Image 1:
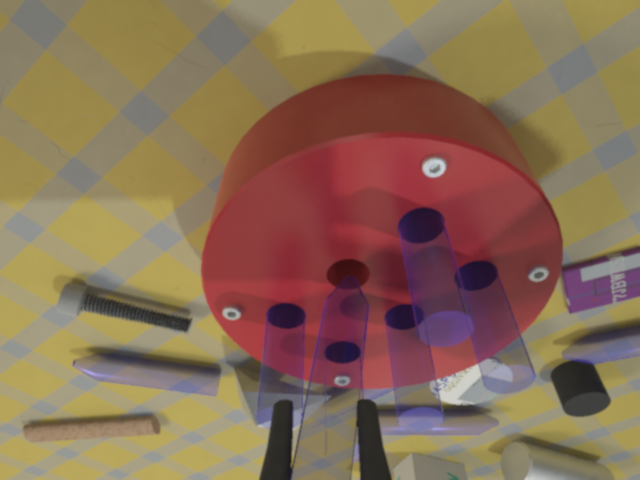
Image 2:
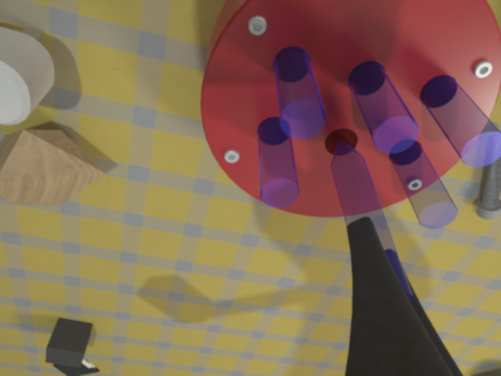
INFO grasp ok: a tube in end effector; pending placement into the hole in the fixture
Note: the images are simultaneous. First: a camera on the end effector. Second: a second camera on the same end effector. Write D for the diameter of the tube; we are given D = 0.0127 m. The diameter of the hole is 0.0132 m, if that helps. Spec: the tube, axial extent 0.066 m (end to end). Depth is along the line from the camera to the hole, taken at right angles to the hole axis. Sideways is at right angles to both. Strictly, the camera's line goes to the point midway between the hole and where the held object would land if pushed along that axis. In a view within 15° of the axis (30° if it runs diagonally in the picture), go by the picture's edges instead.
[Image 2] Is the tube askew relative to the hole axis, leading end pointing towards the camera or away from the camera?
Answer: towards
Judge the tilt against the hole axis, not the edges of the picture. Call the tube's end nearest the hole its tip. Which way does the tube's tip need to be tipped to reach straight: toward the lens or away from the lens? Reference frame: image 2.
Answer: Away from the lens, by 8.9°.
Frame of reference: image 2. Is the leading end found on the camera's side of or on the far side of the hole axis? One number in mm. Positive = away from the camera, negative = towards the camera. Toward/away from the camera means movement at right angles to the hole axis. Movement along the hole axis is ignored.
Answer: -0.7
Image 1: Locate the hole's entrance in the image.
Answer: (348, 274)
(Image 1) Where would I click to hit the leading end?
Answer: (350, 279)
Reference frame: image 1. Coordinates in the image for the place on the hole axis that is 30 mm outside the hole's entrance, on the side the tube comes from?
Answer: (353, 356)
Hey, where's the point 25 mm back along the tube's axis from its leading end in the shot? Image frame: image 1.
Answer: (341, 343)
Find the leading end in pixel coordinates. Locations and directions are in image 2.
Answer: (341, 143)
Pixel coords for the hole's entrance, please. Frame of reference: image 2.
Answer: (341, 142)
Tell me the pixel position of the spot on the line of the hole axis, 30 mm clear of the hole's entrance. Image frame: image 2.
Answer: (356, 191)
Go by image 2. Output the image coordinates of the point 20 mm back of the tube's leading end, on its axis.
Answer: (352, 181)
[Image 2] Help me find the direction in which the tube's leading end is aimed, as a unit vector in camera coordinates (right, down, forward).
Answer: [-0.06, -0.75, 0.66]
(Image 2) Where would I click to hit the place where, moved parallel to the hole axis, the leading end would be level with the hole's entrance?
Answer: (340, 141)
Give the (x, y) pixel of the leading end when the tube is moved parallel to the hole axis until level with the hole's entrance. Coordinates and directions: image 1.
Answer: (350, 274)
